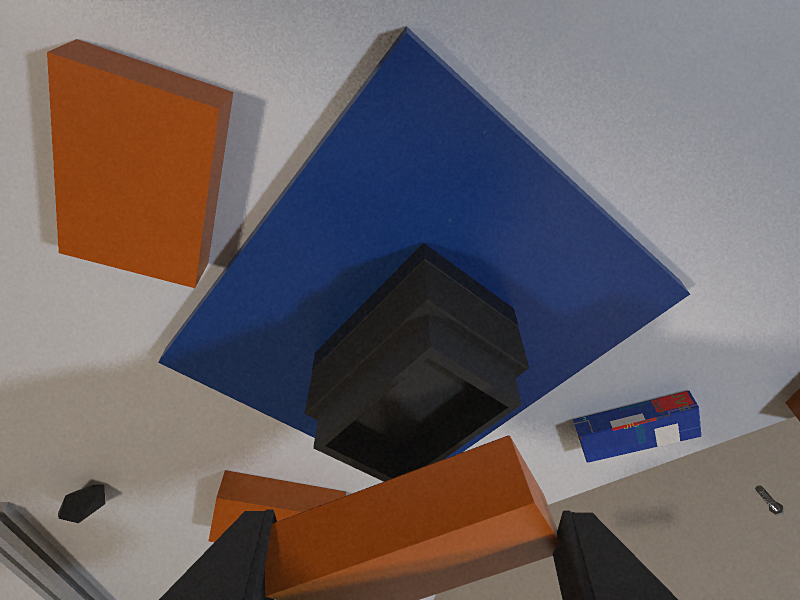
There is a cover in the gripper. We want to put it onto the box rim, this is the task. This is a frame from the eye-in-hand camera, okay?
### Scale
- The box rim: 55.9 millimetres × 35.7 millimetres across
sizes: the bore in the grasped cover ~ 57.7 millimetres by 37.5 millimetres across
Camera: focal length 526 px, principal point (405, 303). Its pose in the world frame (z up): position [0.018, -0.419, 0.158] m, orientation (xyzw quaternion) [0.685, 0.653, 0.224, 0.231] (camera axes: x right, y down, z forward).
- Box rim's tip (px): (413, 427)
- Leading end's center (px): (414, 508)
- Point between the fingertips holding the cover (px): (417, 529)
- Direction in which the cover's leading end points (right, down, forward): [-0.19, -0.72, 0.67]
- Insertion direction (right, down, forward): [-0.01, -0.61, 0.79]
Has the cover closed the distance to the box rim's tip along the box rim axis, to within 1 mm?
No
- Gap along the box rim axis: 28 mm
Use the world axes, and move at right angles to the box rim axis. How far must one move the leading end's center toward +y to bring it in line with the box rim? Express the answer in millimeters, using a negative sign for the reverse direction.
0
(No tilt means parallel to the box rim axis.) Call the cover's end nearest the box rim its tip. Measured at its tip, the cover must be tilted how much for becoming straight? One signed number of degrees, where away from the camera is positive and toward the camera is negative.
+10°
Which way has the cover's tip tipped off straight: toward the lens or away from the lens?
Toward the lens, by 10°.
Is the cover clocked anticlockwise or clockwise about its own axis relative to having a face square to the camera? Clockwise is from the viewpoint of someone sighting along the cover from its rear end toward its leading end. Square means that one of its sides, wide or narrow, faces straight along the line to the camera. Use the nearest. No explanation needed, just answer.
Anticlockwise
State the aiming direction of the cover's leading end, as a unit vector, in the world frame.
[-0.17, -0.18, -0.97]
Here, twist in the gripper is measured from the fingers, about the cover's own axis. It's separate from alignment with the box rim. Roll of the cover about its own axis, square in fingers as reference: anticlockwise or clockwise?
Anticlockwise
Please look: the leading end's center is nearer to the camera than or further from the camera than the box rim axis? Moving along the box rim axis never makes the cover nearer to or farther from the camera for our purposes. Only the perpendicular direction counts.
Nearer
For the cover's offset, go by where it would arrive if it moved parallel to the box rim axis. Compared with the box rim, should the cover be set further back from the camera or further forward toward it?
Further back
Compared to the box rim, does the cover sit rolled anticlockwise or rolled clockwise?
Clockwise
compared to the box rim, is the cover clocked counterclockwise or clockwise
clockwise
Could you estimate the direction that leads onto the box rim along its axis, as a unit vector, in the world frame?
[0.00, 0.00, -1.00]
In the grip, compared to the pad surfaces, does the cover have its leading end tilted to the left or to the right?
Left
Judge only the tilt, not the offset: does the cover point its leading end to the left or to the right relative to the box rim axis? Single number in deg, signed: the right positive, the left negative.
-11
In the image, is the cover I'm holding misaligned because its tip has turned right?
No
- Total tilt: 14 degrees
